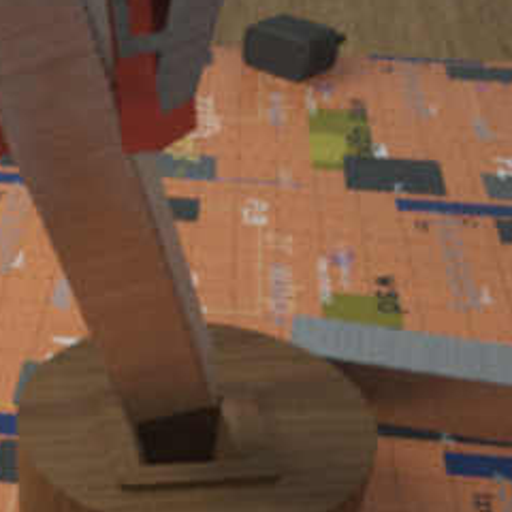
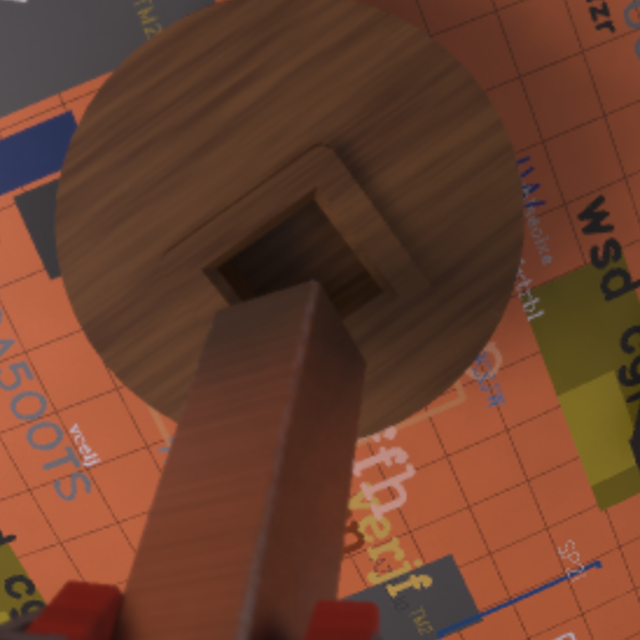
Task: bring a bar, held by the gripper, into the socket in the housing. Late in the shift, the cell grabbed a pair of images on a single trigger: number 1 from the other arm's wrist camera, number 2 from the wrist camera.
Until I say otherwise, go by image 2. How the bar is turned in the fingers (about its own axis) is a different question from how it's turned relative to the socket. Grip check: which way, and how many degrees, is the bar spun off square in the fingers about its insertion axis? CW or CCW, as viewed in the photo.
CCW 21°
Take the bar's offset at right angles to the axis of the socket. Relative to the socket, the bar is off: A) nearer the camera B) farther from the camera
B
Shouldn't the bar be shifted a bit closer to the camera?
Yes
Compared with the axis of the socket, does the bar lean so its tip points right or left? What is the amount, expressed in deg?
right, 16°
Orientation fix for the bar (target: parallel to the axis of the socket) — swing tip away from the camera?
yes
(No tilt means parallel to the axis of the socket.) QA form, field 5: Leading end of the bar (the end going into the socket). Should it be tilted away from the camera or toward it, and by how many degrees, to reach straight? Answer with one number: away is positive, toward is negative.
17°
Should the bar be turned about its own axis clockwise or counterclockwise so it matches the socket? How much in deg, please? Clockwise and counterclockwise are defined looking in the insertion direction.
counterclockwise, 10°
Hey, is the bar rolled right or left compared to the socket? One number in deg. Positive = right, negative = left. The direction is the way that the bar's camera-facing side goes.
10
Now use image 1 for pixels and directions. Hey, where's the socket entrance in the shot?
(185, 428)
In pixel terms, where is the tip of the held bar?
(169, 381)
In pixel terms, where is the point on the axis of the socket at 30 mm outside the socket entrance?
(199, 314)
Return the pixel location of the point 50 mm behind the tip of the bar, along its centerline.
(102, 197)
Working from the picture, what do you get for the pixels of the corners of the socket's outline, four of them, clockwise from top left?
(132, 404), (221, 399), (242, 454), (147, 460)
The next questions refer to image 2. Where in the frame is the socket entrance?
(301, 283)
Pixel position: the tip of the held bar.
(290, 340)
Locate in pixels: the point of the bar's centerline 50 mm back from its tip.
(238, 573)
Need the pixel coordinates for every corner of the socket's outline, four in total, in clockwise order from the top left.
(216, 271), (315, 201), (384, 294), (288, 362)
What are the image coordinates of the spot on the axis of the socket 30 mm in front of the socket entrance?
(316, 338)
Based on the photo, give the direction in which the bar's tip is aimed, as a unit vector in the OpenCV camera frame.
[0.01, -0.43, 0.90]
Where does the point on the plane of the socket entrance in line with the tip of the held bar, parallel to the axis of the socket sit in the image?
(285, 312)
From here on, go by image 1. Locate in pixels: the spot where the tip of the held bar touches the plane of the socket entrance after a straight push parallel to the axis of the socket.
(164, 437)
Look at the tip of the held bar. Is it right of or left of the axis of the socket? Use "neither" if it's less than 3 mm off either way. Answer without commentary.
left
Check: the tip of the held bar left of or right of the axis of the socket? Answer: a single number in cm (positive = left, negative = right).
0.5
